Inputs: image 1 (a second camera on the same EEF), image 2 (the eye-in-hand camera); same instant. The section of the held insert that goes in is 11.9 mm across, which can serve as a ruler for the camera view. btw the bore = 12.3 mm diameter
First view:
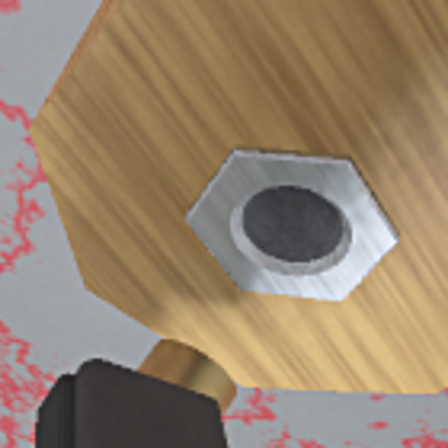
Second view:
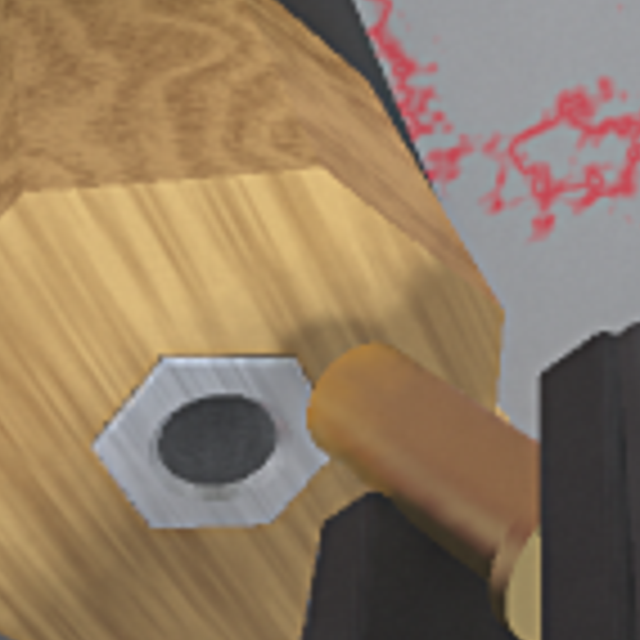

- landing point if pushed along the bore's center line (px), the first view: (215, 306)
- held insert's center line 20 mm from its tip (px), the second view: (503, 504)
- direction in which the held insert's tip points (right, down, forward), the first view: [0.58, -0.64, 0.51]
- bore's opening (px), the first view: (290, 232)
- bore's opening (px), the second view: (220, 449)

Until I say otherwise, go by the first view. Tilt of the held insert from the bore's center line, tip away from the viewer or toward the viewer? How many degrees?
toward, 13°
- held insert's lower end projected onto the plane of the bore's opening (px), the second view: (332, 332)
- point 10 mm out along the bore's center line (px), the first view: (276, 293)
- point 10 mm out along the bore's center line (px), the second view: (239, 515)

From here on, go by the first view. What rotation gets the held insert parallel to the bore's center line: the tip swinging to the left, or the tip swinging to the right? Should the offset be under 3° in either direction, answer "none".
left

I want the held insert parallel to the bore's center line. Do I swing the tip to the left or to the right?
left
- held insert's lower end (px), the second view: (361, 400)
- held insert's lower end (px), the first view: (195, 371)

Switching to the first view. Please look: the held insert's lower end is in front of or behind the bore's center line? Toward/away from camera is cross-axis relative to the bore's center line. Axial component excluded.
behind

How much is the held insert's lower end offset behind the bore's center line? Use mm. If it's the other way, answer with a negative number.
16

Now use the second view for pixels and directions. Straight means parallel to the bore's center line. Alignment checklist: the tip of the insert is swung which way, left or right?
left

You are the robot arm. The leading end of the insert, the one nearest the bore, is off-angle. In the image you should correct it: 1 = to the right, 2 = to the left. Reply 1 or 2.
1
